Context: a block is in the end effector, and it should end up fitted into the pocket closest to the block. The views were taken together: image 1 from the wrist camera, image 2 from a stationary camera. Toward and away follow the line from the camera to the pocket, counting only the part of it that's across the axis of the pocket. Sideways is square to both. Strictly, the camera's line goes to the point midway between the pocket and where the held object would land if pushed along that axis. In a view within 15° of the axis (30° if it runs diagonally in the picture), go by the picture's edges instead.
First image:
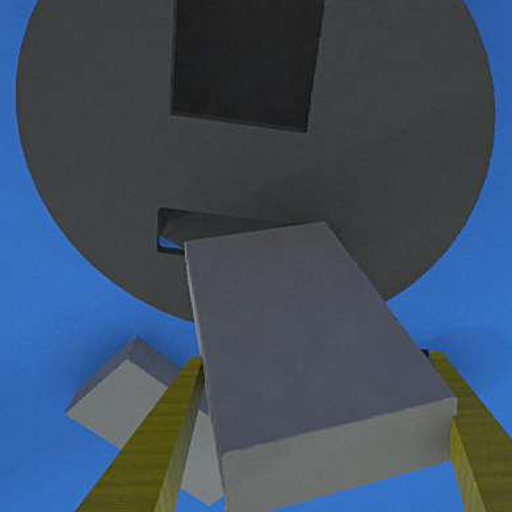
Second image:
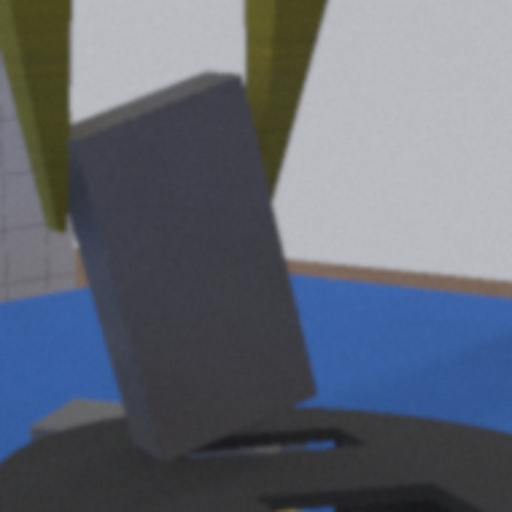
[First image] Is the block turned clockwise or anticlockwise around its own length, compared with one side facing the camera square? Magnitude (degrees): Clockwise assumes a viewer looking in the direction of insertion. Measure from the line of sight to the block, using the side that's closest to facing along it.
17° clockwise

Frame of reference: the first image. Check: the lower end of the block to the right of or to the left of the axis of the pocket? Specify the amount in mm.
9.9 mm right

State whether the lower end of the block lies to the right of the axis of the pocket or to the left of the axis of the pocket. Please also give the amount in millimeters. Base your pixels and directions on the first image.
9.9 mm right

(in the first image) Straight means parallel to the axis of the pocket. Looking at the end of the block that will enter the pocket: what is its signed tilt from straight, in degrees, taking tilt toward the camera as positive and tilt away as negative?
-8°

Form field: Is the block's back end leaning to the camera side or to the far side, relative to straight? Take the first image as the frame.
The back end leans 8° to the camera side.

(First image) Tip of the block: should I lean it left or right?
Right.

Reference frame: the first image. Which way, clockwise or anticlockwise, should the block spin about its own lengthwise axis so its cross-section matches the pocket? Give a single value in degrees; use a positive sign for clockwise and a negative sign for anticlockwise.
9

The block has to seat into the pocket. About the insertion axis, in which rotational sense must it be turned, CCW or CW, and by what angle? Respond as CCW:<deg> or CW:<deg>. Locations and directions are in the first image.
CW:9
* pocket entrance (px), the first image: (228, 238)
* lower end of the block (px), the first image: (258, 253)
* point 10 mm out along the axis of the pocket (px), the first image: (223, 255)
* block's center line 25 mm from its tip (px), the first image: (277, 296)
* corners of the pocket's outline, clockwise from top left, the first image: (157, 206), (301, 224), (294, 268), (156, 252)
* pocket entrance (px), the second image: (265, 442)
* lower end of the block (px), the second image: (224, 419)
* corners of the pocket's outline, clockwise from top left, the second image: (165, 440), (336, 427), (369, 444), (190, 458)
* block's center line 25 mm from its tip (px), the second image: (200, 325)
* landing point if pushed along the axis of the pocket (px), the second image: (225, 445)
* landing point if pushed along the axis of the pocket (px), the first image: (260, 242)
